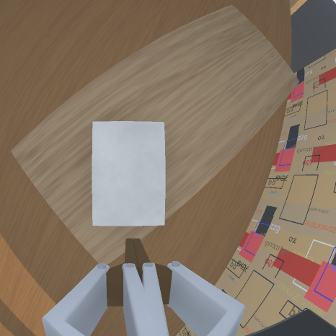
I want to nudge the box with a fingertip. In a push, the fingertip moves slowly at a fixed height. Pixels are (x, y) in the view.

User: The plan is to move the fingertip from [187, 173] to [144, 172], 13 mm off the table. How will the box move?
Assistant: It slides along with almost no turn.
